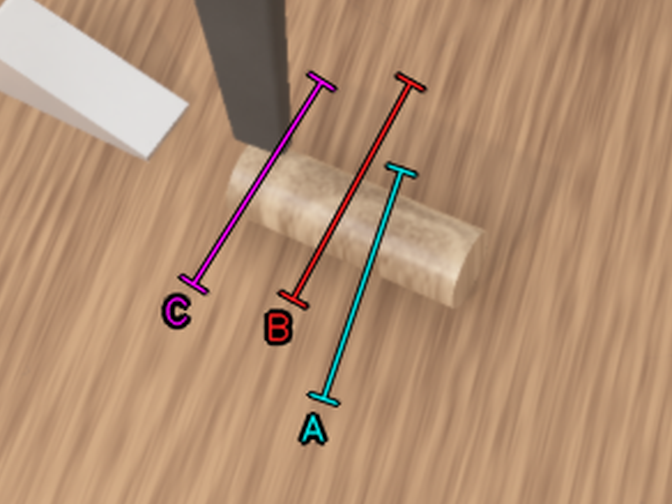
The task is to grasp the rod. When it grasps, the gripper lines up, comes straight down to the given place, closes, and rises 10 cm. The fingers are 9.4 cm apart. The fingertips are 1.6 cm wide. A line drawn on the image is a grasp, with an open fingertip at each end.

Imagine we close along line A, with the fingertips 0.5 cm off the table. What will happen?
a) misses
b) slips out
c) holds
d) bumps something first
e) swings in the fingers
c
